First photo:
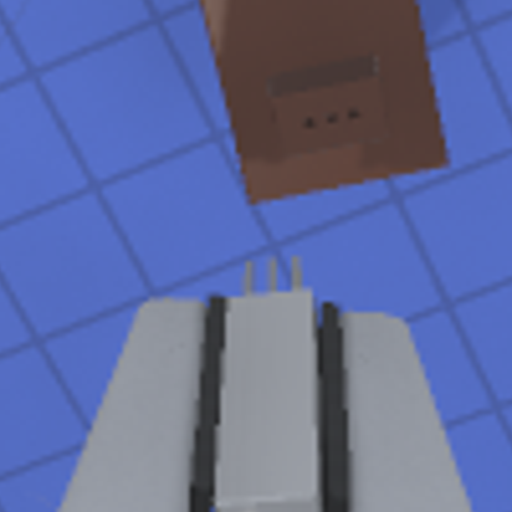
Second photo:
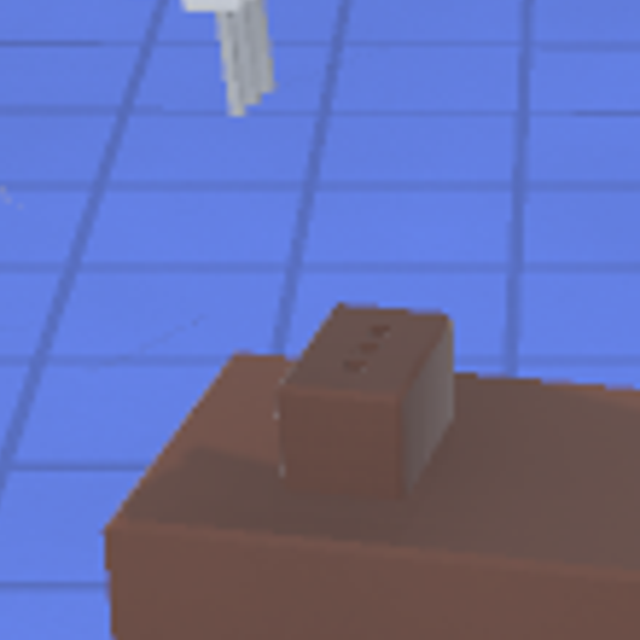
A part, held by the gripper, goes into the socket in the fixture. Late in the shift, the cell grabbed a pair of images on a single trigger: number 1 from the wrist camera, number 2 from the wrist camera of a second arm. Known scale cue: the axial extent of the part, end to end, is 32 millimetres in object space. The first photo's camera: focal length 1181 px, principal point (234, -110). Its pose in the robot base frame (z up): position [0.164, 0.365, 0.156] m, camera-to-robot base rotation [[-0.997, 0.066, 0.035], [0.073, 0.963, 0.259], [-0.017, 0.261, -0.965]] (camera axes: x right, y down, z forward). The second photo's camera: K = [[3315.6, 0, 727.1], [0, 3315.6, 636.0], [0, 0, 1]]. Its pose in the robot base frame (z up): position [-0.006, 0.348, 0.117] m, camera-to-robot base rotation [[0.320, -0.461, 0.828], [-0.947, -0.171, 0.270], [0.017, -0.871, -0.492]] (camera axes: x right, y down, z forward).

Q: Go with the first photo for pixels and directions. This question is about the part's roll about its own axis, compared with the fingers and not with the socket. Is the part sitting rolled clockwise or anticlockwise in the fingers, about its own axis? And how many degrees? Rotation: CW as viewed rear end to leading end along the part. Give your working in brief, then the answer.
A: Across its leading end, its midline runs from (245, 264) to (300, 258)
Square in the fingers, that would run from (245, 259) to (300, 263)
So it's rolled about 13° anticlockwise
Final answer: Anticlockwise, 13 degrees
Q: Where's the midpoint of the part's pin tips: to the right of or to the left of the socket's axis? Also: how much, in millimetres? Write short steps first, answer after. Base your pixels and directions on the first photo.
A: Leading end at (272, 261), socket at (331, 119)
Gap along the axis ≈ 11.5 mm
Pushed straight in, it lands at (271, 205)
Its miss has a component of 66.8 px to the left
Scale that way ≈ 8.77 px/mm
Offset = 66.8 / 8.77 = 7.6 mm
Final answer: Left, 7.6 mm
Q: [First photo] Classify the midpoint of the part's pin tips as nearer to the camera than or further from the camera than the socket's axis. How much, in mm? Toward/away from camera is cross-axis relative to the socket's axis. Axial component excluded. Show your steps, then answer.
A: The first photo: leading end at (272, 261), socket at (331, 119)
The second photo: leading end at (253, 102), socket at (366, 347)
Let g be the gap along the axis, d the offset away from the first photo's camera, and s the offset to the right in the first photo
s ≈ -7.6 mm
In the first photo it looks 13.9 mm out along the axis: 0.44 g + 0.89 d + 0.06 s = 13.9
In the second photo it looks 15.1 mm out along the axis: 0.91 g + 0.17 d - 0.38 s = 15.1
Solving: g = 11.5 mm, d = 10.5 mm
Final answer: Further, 10.5 mm
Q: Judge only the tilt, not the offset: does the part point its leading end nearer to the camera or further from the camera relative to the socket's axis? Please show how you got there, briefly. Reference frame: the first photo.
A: Leading end at (272, 261)
30 mm back along its center line: (268, 499)
If it were straight, that would be at (278, 469)
The difference has a component of 31.8 px further from the camera
At about 10.21 px/mm, that's 31.8 / 10.21 = 3.1 mm
Its rear end leans asin(3.1 / 30) = 6° that way, so its leading end points nearer to the camera
Final answer: Nearer
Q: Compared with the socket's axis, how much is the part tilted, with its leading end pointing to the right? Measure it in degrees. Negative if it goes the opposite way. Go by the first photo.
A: 2
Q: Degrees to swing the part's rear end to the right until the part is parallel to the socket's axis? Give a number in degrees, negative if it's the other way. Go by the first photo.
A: 2
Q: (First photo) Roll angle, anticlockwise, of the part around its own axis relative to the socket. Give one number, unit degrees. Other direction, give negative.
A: -3
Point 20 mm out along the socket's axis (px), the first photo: (344, 212)
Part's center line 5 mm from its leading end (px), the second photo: (242, 21)
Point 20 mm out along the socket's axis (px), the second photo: (353, 26)
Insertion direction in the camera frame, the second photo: [-0.02, 0.87, 0.49]
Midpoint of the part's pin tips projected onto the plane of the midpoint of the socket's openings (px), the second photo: (263, 276)
